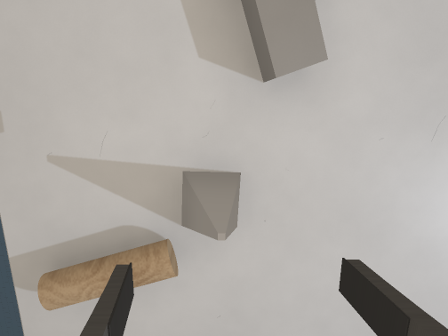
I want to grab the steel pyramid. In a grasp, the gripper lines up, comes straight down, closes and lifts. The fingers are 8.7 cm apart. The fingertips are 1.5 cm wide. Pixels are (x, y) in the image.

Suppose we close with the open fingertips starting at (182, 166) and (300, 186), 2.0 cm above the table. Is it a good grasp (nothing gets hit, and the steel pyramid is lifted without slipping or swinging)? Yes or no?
No
